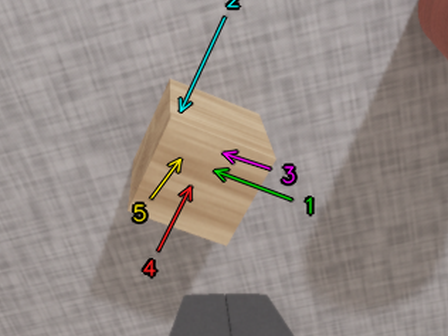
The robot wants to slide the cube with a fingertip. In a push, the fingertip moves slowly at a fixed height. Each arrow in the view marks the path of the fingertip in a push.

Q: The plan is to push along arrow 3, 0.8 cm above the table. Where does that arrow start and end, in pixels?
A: From (269, 168) to (224, 153)

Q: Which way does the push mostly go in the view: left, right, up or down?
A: left

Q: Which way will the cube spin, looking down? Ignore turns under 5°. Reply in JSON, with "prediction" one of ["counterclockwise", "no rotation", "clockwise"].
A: {"prediction": "no rotation"}
